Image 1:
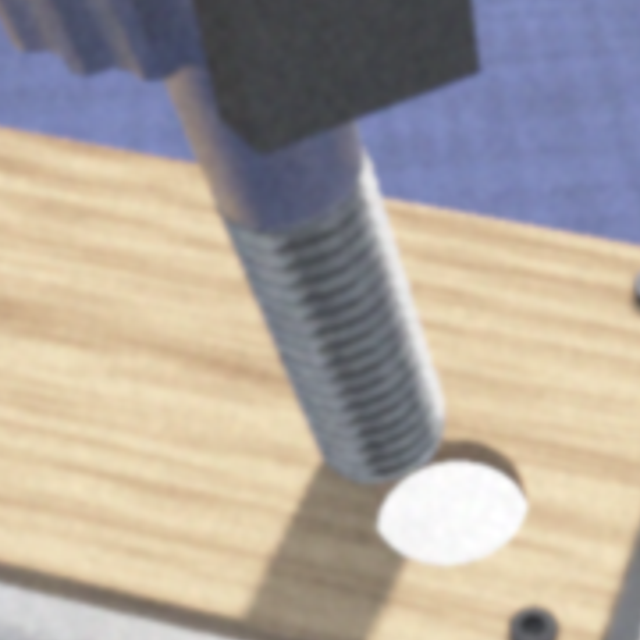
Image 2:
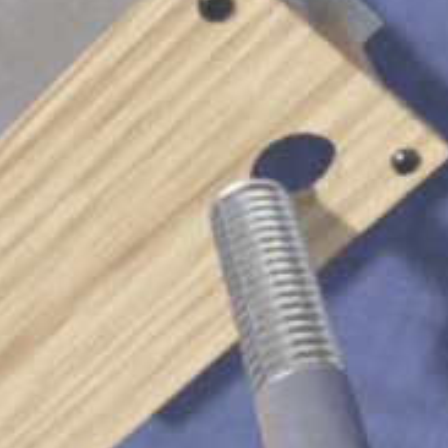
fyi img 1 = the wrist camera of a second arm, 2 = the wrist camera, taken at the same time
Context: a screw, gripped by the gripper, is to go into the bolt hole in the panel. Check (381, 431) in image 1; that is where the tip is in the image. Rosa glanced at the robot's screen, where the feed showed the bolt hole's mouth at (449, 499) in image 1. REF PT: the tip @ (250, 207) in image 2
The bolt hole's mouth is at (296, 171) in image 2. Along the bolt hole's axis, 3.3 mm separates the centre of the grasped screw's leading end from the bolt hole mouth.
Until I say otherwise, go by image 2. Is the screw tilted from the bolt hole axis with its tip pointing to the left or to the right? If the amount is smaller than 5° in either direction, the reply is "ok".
ok
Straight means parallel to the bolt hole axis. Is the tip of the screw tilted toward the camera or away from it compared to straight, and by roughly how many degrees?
Toward the camera, 4.8°
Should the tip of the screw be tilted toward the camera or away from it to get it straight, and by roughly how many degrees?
Away from the camera, 4.8°
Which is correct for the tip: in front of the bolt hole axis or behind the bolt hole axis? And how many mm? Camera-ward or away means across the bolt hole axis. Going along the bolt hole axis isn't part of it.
behind, 0.4 mm
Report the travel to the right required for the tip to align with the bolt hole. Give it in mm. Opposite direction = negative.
7.8
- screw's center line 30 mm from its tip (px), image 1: (295, 192)
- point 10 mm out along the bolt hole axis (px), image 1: (438, 429)
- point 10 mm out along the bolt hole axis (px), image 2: (314, 216)
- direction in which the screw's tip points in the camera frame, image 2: [-0.27, -0.69, 0.67]
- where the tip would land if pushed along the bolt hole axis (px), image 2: (245, 193)
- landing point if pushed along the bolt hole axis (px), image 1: (386, 454)
